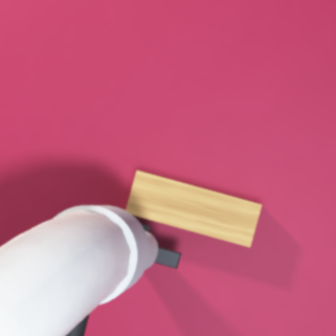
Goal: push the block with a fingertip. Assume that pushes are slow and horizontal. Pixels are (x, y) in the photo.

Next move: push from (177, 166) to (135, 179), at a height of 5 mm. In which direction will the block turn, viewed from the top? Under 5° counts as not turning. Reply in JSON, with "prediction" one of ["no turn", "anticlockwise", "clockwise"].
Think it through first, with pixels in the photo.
In the photo, it goes mostly left.
The center of mass is at (194, 208).
The push's line passes above the center of mass.
Pushing left, above the center of mass, turns it counterclockwise.
Answer: {"prediction": "anticlockwise"}
